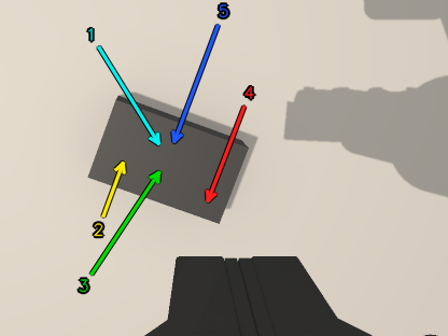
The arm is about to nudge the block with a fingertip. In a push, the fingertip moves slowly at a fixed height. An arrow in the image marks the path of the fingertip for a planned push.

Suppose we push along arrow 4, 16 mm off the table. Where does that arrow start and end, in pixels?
From (244, 107) to (208, 200)

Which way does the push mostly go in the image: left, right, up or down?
down

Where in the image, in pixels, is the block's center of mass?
(167, 158)

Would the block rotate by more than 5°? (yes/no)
yes
